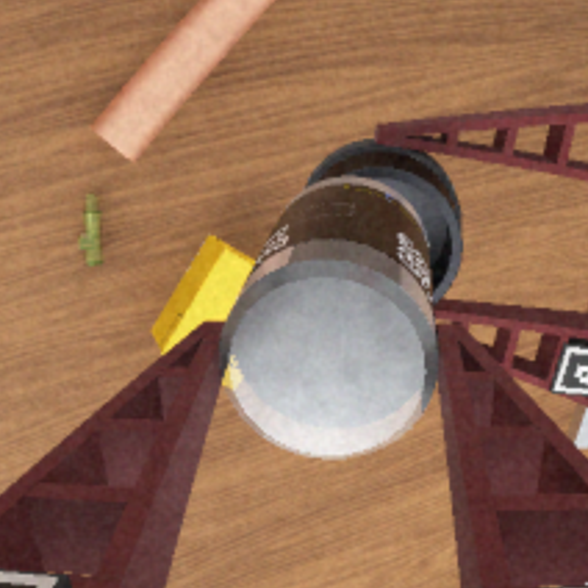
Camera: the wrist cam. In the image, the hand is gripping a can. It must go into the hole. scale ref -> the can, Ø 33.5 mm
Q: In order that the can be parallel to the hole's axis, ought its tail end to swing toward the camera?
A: No
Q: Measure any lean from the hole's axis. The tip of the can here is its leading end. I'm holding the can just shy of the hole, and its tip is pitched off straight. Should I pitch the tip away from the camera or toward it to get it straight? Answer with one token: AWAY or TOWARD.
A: TOWARD
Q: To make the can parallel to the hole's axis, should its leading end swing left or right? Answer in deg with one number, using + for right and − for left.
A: -2
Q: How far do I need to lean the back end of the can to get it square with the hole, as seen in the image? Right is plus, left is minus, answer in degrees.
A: 2°
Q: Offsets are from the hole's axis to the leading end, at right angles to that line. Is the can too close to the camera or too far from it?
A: Too close
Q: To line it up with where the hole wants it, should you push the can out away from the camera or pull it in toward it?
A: Push out
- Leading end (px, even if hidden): [350, 250]
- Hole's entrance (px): [379, 249]
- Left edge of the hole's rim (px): [306, 245]
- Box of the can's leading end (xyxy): [282, 183, 418, 313]
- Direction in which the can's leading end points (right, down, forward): [0.04, -0.42, 0.91]
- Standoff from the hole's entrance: 26 mm
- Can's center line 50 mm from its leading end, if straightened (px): [339, 356]
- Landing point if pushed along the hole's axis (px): [353, 214]
